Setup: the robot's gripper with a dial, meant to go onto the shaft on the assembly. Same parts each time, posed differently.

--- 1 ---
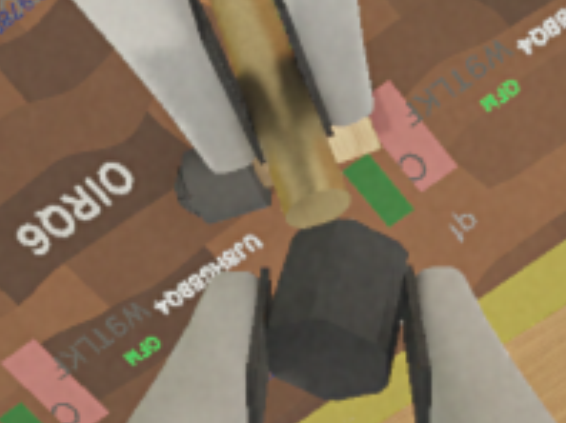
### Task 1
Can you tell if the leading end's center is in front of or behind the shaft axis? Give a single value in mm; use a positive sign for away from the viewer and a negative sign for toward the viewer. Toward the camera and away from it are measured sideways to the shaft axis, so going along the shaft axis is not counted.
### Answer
3
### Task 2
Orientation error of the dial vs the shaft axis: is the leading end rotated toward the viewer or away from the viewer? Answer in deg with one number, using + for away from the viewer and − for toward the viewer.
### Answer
19
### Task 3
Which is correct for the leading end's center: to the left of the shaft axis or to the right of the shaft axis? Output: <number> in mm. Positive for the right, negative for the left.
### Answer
1
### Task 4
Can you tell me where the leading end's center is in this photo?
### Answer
[351, 259]
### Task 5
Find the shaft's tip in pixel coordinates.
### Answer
[318, 208]
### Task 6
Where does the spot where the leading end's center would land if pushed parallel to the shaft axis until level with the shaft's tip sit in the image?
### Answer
[334, 214]
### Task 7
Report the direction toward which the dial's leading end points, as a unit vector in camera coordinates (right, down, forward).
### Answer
[0.20, -0.64, 0.75]
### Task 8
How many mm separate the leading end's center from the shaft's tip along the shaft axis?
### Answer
6 mm

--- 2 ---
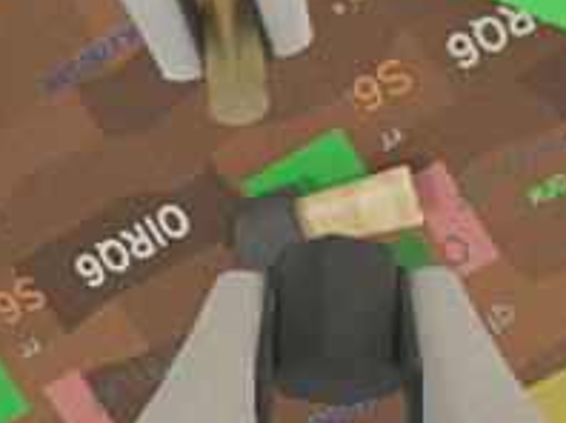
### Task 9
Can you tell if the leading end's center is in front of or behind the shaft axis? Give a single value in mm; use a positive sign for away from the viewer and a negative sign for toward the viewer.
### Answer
-2
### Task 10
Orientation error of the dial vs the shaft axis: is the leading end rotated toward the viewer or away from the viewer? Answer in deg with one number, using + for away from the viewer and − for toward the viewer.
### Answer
-8
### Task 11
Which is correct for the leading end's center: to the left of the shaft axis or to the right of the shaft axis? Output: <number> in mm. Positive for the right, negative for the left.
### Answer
9
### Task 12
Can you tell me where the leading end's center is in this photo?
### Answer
[336, 262]
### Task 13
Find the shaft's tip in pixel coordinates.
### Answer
[239, 105]
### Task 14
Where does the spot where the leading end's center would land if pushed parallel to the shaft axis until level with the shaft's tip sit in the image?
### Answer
[304, 84]
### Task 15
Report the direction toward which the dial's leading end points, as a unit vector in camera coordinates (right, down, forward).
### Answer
[-0.02, -0.79, 0.61]
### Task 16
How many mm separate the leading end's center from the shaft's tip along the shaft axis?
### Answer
28 mm
